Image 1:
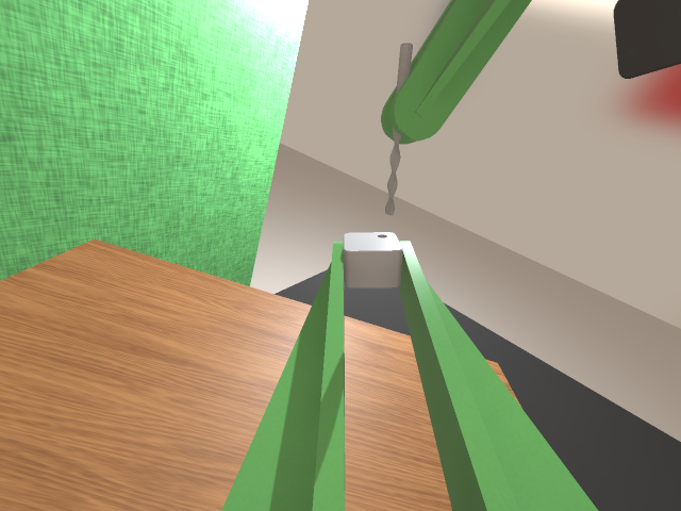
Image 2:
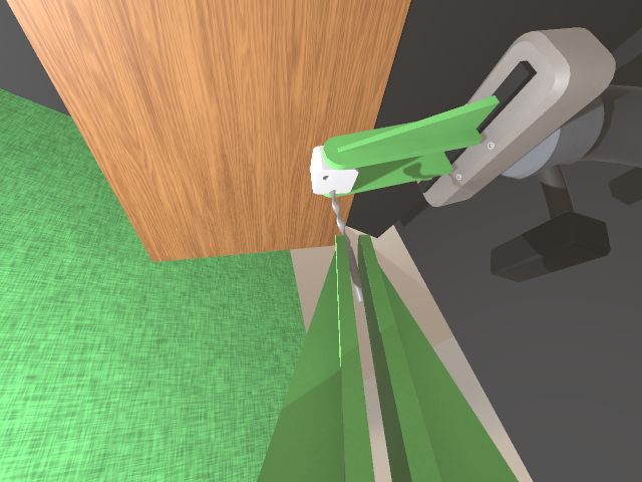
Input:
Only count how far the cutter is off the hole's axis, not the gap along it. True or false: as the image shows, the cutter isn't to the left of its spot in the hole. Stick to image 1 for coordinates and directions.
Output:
True

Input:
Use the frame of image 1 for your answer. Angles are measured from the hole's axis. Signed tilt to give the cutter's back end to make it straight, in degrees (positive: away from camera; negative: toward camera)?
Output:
+5°

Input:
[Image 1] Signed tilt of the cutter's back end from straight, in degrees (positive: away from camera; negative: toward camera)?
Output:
-5°

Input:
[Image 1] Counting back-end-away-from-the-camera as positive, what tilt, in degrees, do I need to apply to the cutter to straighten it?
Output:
5 degrees

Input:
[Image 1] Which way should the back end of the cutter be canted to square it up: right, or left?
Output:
It should be canted left.

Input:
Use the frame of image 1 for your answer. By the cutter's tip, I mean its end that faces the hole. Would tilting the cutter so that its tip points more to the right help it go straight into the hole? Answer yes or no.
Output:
yes

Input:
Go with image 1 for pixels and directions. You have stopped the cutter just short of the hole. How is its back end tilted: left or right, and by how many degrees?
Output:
Right, 3°
